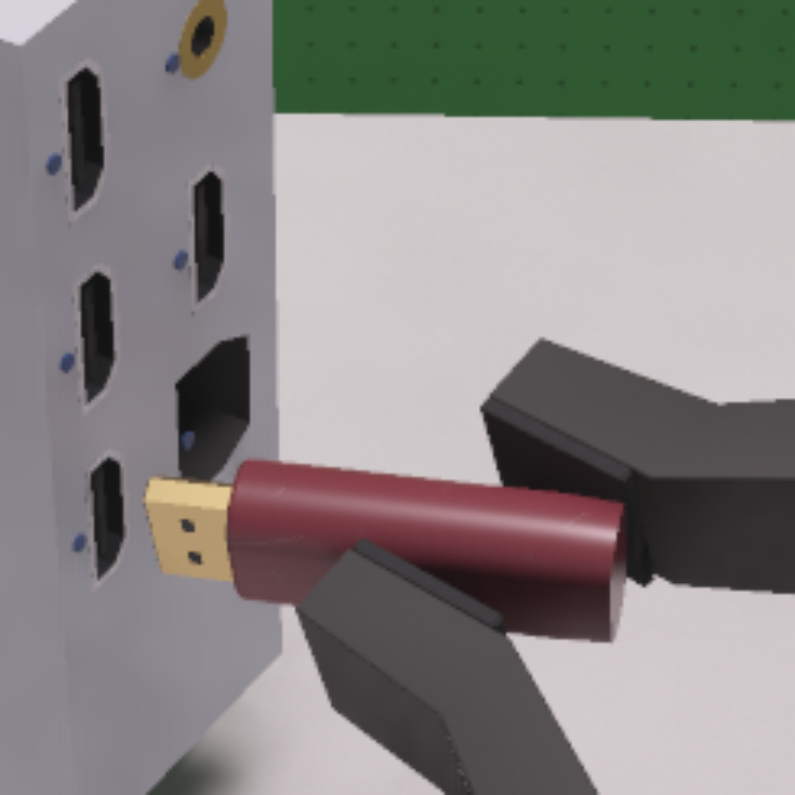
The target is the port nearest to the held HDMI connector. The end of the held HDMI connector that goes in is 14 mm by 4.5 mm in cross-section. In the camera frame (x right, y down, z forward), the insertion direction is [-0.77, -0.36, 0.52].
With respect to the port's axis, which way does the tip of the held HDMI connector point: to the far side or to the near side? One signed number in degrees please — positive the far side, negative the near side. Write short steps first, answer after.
If it were straight, the held HDMI connector would be seen about 63° from end-on
It's seen about 77° from end-on
Its rear end leans 77 - 63 = 14° to the far side, so its tip points to the near side
So: -14
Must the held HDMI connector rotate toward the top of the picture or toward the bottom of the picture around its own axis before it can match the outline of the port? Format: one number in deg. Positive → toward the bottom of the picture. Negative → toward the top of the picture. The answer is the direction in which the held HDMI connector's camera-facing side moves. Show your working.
Across its tip, its midline runs from [151, 537] to [160, 500]
Matched to the port, that would run from [150, 532] to [161, 505]
So it's rolled about 18° toward the bottom of the picture
So: -18
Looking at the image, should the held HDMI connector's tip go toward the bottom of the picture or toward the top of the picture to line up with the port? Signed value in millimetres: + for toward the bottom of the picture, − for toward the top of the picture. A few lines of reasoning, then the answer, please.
Tip at [156, 518], port at [108, 514]
Gap along the axis ≈ 6.2 mm
Pushed straight in, it lands at [106, 499]
Its miss has a component of 13.5 px toward the top of the picture
Scale that way ≈ 9.59 px/mm
Offset = 13.5 / 9.59 = 1.4 mm
So: 1.4
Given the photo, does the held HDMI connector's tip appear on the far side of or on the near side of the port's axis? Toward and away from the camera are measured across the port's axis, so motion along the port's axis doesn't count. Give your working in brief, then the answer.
Tip at [156, 518], port at [108, 514]
Gap along the axis ≈ 6.2 mm
Pushed straight in, it lands at [106, 499]
Its miss has a component of 7.0 px to the near side
Scale that way ≈ 4.45 px/mm
Offset = 7.0 / 4.45 = 1.6 mm
So: near side
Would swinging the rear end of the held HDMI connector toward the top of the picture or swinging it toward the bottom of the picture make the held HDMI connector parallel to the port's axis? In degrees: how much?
down, 15 deg
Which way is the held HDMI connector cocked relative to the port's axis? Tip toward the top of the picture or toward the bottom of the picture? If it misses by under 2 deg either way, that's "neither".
down
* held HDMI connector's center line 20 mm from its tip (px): [347, 541]
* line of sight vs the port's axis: 62 deg
